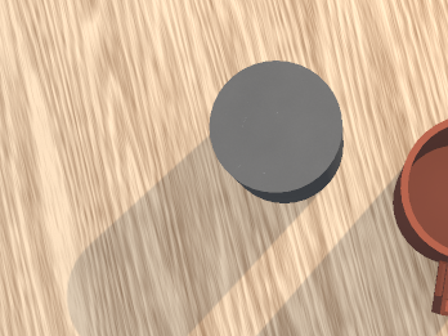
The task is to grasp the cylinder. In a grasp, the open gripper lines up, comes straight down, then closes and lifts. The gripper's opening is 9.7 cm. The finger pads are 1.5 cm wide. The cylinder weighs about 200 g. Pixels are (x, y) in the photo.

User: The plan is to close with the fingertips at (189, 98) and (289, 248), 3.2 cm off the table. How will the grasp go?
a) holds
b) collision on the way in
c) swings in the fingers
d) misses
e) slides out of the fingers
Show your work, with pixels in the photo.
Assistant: Way in: clear.
The fingers overlap it by 3.2 cm from their tips.
They meet a corner or a slope.
That's too steep for friction to hold.
Answer: e
